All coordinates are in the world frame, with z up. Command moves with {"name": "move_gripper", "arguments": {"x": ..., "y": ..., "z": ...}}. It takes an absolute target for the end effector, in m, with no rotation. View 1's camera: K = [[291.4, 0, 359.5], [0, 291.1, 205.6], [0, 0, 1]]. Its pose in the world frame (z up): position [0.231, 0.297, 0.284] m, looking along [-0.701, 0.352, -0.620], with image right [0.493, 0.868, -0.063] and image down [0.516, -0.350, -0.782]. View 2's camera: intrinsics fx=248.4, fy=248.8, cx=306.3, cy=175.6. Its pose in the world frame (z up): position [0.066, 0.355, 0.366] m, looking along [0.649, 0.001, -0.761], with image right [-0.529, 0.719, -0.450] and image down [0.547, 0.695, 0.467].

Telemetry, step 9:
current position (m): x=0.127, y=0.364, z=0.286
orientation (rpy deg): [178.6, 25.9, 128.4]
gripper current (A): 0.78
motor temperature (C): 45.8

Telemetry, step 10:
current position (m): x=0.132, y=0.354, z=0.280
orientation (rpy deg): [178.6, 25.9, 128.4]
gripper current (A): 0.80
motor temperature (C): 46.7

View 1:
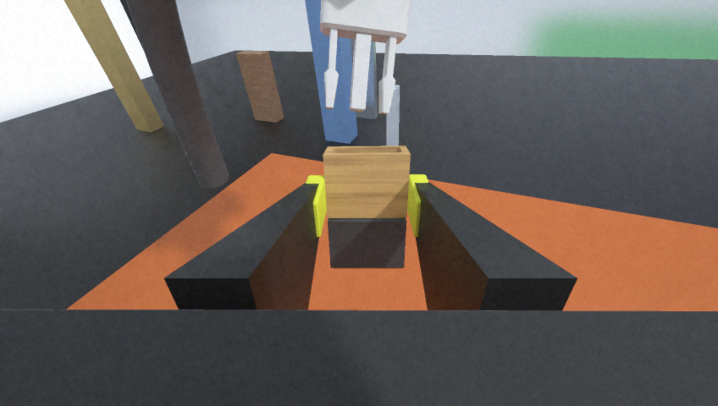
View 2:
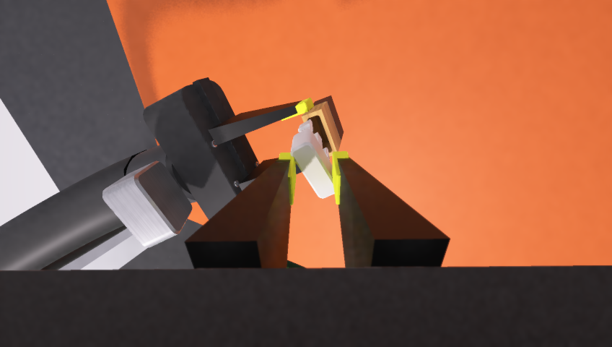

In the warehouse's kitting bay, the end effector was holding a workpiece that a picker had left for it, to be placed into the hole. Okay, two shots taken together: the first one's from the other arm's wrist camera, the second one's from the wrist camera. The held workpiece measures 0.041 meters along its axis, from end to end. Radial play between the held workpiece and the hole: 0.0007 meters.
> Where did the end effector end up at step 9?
x=0.127, y=0.364, z=0.286
